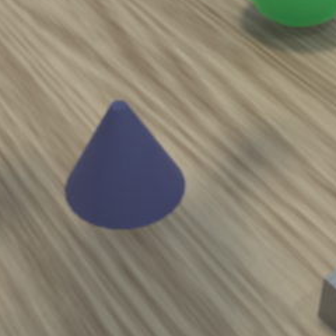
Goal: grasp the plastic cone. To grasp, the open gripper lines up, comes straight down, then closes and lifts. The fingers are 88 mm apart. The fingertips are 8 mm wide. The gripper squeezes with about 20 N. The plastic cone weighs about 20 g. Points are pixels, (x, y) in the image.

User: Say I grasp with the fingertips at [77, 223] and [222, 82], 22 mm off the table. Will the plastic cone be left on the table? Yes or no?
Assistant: Yes
